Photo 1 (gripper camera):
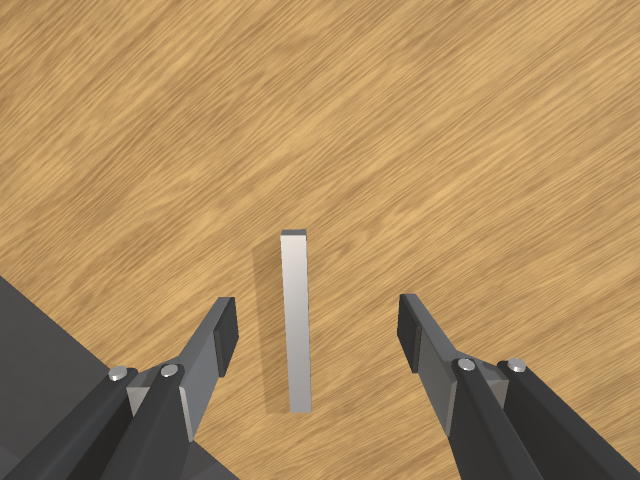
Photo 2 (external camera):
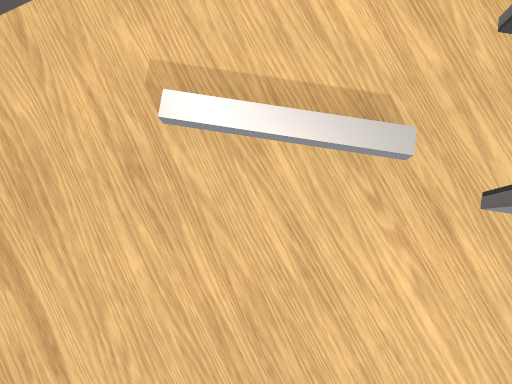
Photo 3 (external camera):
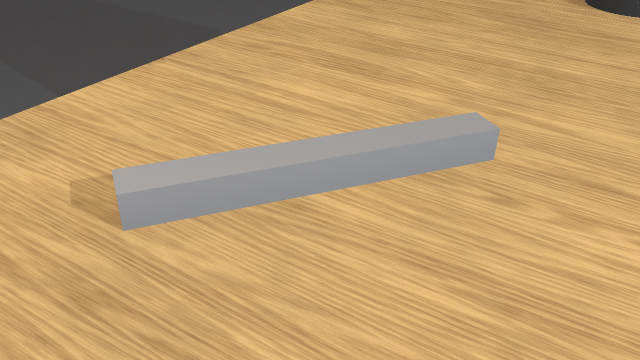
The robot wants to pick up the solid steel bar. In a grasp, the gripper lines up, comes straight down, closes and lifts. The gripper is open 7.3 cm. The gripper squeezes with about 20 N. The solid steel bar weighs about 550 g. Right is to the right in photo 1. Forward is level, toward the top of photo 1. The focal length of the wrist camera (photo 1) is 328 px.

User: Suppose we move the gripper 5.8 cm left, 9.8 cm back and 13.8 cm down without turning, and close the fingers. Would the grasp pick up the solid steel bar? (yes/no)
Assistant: no

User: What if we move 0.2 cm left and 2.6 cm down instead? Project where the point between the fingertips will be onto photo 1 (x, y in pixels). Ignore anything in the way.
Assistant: (312, 290)

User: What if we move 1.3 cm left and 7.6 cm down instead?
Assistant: (297, 256)

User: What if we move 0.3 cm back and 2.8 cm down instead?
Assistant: (317, 294)

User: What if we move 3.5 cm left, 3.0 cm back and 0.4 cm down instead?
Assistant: (247, 365)

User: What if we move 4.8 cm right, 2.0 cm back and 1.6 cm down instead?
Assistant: (409, 332)

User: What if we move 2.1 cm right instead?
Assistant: (363, 315)

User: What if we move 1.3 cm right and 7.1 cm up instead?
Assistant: (373, 467)

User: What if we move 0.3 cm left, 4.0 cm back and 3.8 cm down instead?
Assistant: (312, 341)
